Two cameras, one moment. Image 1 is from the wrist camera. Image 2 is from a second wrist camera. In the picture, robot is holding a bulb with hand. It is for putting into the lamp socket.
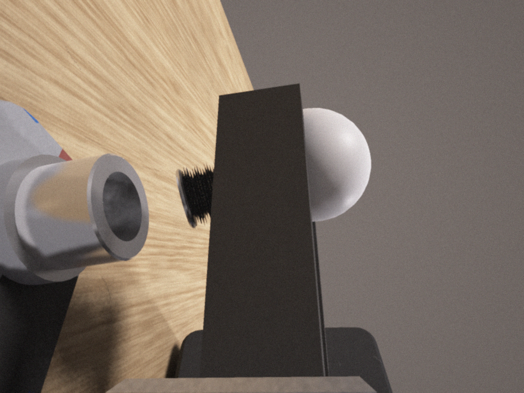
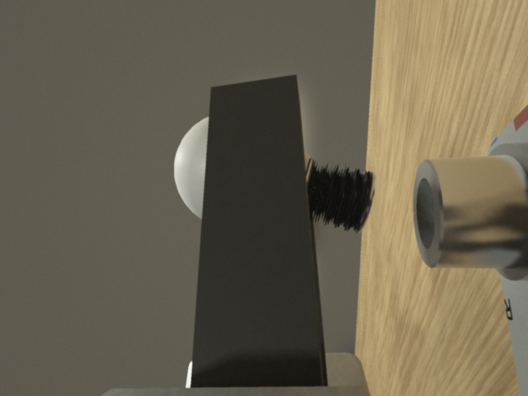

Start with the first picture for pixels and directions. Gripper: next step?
Tilt the bulb's tail end 5.4° down in the image and 15.5° closer to the camera, pivoting on its leading end. Shift the bulb 0.6 mm up in the image and 2.9 mm closer to the camera. Then push it straight in.
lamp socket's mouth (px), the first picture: [124, 206]
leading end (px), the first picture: [183, 199]
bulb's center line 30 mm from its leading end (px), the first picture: [332, 160]
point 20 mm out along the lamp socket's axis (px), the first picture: [230, 188]
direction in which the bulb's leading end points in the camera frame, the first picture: [-0.96, 0.26, -0.14]
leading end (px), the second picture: [366, 203]
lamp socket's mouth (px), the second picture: [424, 213]
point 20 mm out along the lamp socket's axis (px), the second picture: [313, 215]
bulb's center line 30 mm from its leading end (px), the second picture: [211, 165]
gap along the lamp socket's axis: 10.3 mm
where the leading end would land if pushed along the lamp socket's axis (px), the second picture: [427, 201]
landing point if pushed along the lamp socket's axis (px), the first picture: [132, 208]
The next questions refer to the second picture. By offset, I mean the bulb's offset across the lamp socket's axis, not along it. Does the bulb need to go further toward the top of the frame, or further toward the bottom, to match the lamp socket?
Further toward the bottom
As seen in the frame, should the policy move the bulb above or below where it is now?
Below
